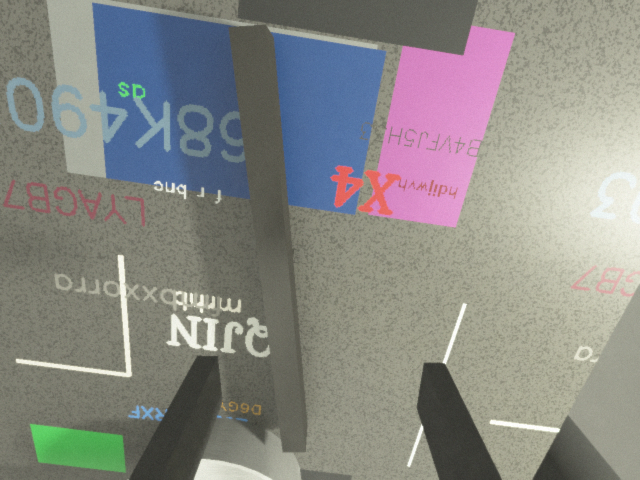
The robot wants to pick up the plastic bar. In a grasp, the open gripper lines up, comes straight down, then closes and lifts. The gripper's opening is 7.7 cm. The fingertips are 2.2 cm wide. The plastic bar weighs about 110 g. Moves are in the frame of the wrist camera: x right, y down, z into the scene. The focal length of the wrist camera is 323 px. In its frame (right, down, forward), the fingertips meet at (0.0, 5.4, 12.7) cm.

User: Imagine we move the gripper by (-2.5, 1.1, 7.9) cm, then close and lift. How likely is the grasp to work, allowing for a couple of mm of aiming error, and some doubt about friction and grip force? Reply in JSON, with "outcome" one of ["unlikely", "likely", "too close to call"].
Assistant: {"outcome": "unlikely"}
